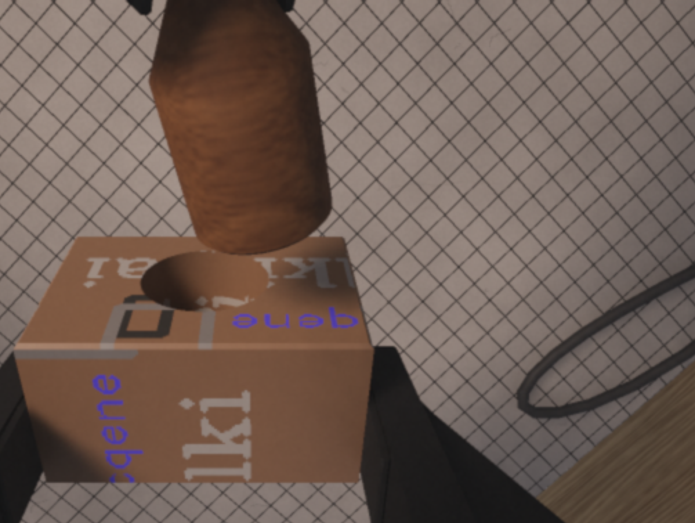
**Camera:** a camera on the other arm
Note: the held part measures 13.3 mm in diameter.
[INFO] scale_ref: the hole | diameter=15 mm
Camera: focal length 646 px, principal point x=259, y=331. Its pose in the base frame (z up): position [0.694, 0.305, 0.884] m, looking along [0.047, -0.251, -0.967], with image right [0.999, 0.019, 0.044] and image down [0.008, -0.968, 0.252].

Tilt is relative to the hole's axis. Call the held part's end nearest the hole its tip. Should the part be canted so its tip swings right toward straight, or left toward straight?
Left
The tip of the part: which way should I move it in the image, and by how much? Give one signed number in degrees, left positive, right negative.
12°
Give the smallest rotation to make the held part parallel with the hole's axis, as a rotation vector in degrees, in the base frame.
[-7, 3, -11]
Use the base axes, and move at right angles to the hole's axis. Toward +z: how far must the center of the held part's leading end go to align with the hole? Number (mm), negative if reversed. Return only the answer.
-9.2
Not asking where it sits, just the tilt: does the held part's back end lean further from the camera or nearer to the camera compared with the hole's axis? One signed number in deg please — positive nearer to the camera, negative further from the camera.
6
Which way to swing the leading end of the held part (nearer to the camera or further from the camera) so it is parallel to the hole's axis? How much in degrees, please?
6° nearer
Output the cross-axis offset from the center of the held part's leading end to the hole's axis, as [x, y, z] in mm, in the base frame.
[-6.4, 2.8, -9.2]
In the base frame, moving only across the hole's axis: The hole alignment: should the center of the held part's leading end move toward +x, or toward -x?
-x
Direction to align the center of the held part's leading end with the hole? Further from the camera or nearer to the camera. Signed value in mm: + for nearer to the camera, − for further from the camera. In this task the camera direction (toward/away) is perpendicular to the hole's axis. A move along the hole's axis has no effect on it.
-9.7
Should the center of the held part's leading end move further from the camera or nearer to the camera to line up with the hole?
Further
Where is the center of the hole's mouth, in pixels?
x=205, y=278
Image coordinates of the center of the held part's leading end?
x=263, y=217
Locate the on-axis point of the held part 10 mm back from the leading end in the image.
x=240, y=116
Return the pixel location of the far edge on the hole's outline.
x=206, y=250
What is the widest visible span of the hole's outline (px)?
129
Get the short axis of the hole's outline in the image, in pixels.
61
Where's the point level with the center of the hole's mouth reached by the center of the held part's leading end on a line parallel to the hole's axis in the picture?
x=263, y=321
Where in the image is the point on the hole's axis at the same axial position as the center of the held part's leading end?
x=200, y=183
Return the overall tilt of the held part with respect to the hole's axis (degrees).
13
